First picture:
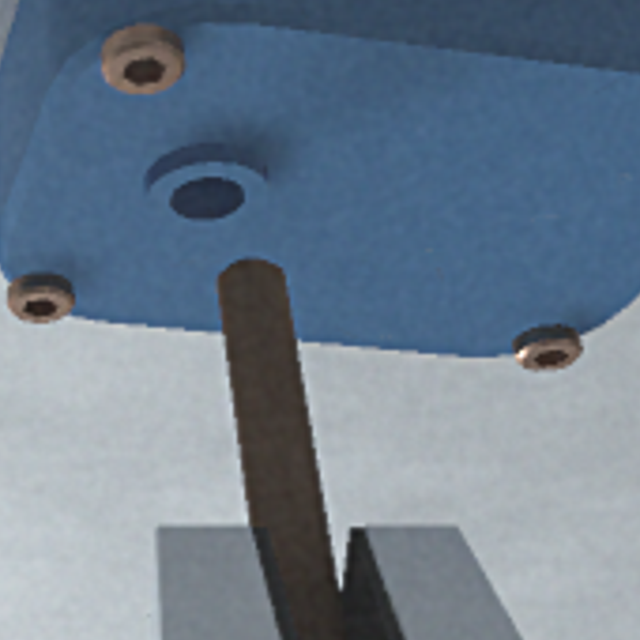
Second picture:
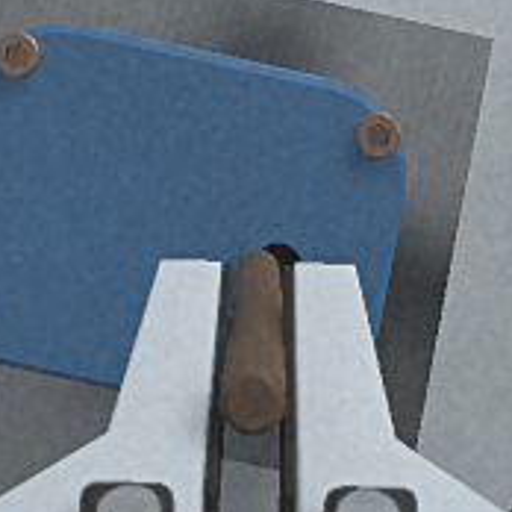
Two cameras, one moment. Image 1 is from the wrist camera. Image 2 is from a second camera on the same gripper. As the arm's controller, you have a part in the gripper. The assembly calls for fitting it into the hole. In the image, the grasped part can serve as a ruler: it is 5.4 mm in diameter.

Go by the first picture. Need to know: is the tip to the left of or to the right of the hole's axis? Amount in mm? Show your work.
Tip at [249, 271], hole at [207, 199]
Gap along the axis ≈ 6.4 mm
Pushed straight in, it lands at [238, 203]
Its miss has a component of 30.5 px right
Scale that way ≈ 12.46 px/mm
Offset = 30.5 / 12.46 = 2.4 mm
Answer: Right, 2.4 mm

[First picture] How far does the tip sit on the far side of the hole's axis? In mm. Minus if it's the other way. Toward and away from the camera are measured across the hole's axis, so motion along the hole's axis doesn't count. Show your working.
Tip at [249, 271], hole at [207, 199]
Gap along the axis ≈ 6.4 mm
Pushed straight in, it lands at [238, 203]
Its miss has a component of 8.5 px to the far side
Scale that way ≈ 6.99 px/mm
Offset = 8.5 / 6.99 = 1.2 mm
Answer: 1.2
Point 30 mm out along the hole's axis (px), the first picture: [257, 566]
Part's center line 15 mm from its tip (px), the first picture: [277, 450]
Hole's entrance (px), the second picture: [278, 266]
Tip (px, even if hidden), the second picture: [257, 270]
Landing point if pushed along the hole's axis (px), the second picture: [258, 260]

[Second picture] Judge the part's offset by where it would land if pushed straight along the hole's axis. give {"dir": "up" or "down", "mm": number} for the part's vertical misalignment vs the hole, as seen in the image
{"dir": "up", "mm": 0.7}

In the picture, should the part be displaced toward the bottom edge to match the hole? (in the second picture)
Yes
